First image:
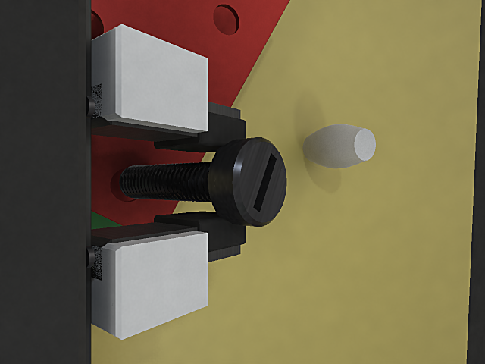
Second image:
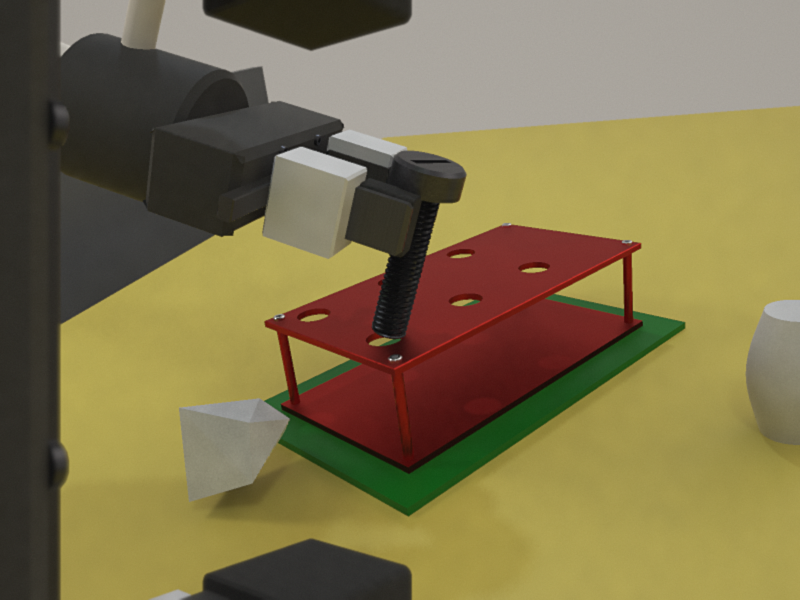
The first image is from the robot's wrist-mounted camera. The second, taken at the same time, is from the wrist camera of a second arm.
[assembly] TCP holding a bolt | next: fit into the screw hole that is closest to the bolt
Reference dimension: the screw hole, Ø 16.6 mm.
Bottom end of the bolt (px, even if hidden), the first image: x=133, y=182
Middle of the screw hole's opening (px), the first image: x=128, y=184
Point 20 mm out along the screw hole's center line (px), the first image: x=138, y=187
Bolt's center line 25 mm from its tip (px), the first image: x=165, y=182
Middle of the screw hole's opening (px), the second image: x=384, y=337
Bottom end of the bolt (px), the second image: x=388, y=331
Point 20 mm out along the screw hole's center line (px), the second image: x=378, y=295
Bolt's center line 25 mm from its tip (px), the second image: x=401, y=280
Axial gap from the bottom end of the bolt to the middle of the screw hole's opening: 2.7 mm
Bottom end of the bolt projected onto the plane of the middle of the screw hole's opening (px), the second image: x=389, y=336
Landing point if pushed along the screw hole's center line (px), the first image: x=131, y=181
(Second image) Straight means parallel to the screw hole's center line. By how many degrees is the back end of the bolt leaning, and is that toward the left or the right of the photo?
20°, toward the right.
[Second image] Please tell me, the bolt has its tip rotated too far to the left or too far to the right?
Too far to the left.
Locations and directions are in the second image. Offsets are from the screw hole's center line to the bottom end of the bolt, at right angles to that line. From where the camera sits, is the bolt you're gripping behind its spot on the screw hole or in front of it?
Behind
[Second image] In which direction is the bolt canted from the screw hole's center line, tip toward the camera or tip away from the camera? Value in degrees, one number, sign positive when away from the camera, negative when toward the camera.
6
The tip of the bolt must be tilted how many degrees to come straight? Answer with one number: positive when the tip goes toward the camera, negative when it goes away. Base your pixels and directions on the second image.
+6°
